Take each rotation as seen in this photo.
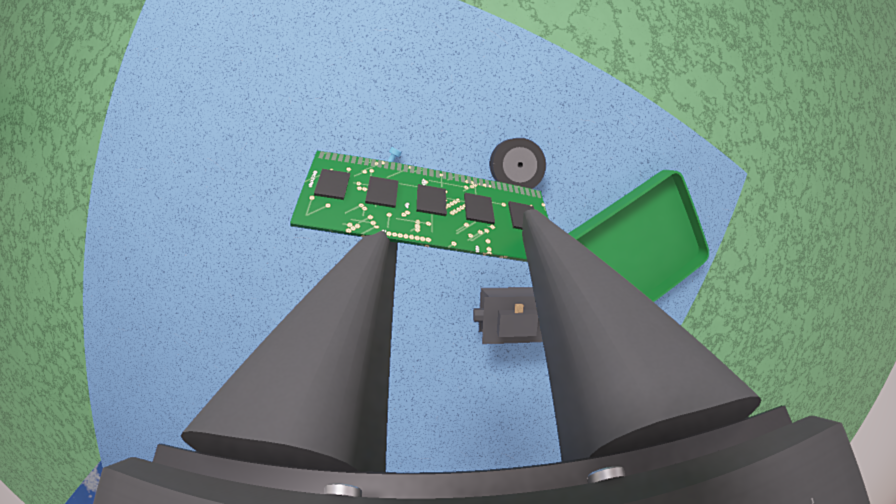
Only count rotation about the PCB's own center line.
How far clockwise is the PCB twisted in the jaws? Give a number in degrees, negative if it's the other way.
18
